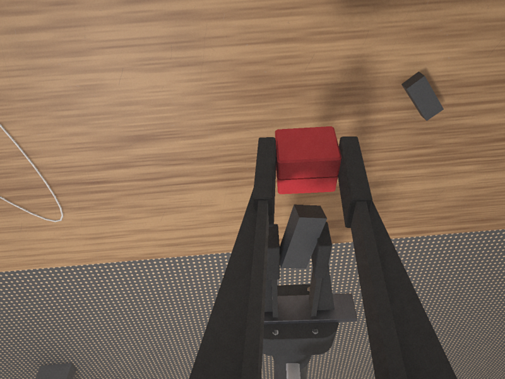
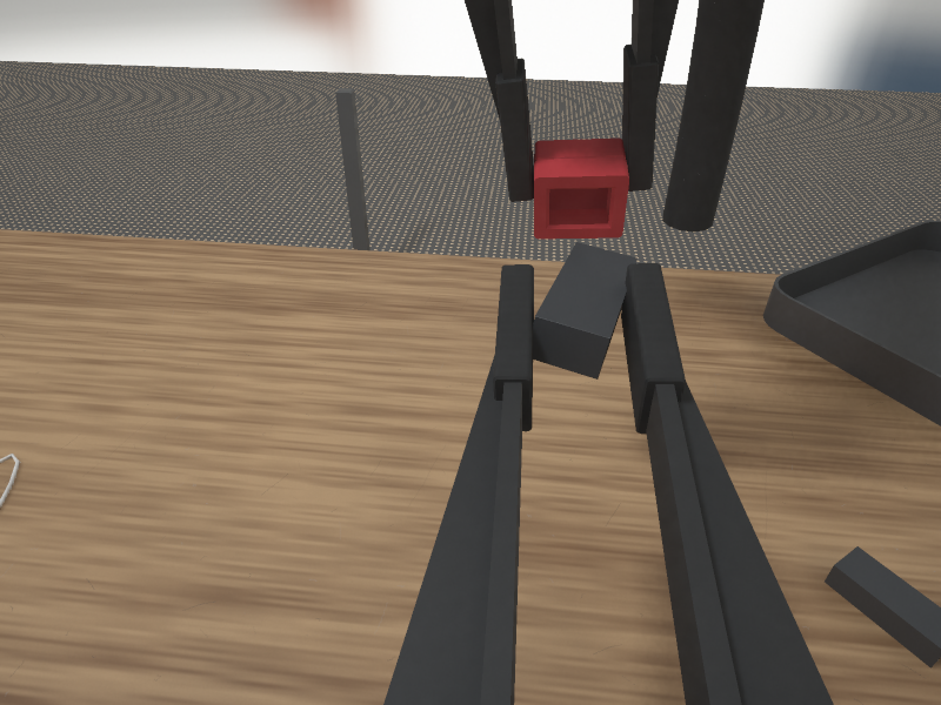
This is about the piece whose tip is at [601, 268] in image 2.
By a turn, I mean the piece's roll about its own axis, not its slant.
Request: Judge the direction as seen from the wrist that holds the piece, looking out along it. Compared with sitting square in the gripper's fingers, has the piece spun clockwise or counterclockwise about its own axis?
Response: Clockwise
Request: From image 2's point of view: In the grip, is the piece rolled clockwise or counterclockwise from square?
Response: Clockwise
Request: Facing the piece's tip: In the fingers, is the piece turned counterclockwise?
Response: Yes
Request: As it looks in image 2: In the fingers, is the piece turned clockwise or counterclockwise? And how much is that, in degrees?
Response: Clockwise, 10.4°
